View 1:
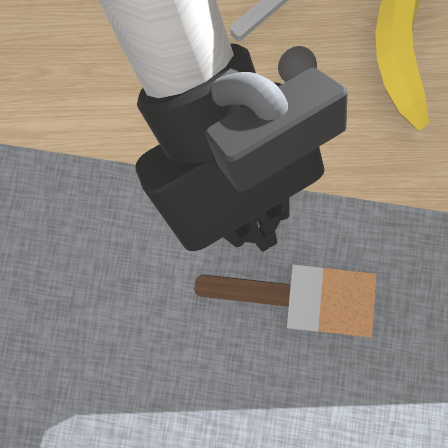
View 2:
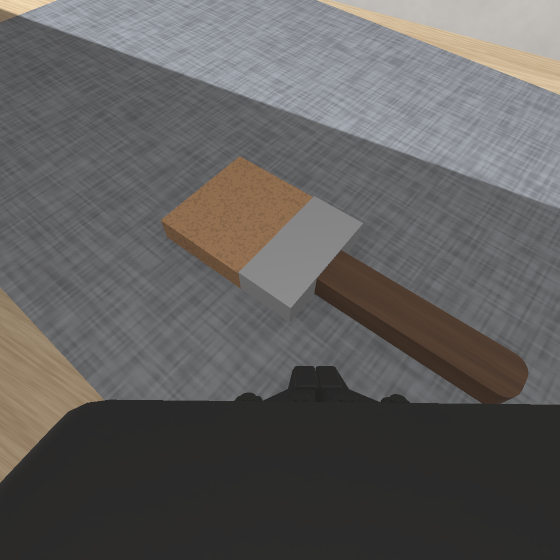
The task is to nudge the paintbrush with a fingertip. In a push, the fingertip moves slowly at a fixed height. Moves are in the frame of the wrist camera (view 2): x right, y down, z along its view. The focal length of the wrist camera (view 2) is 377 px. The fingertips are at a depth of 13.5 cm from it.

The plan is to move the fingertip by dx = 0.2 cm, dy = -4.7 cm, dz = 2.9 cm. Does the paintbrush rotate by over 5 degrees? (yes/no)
no
